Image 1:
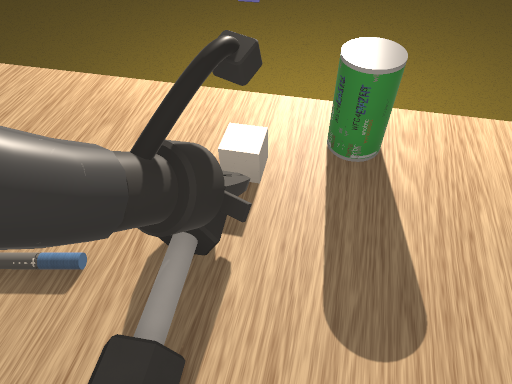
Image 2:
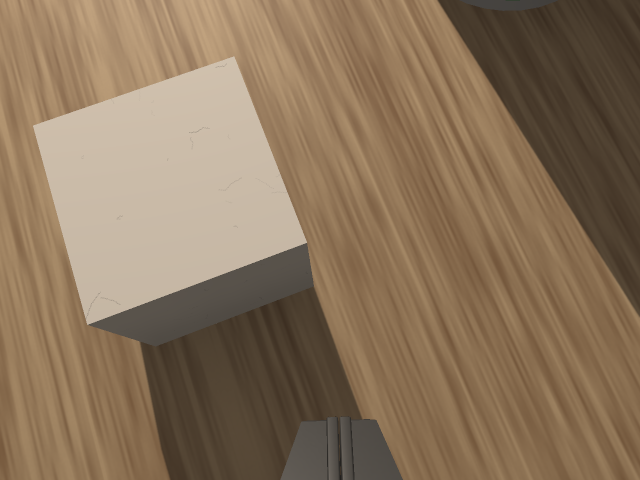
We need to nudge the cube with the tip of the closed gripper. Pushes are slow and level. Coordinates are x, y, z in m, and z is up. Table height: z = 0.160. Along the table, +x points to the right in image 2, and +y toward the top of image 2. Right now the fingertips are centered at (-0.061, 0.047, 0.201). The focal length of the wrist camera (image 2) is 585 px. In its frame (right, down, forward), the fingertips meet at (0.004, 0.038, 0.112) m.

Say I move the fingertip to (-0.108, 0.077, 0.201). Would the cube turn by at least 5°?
Yes.

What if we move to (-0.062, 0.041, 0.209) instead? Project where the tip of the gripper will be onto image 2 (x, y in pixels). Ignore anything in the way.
(331, 475)

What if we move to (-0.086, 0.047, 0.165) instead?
(235, 429)

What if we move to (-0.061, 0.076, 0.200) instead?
(337, 291)

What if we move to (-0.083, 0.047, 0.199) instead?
(224, 437)
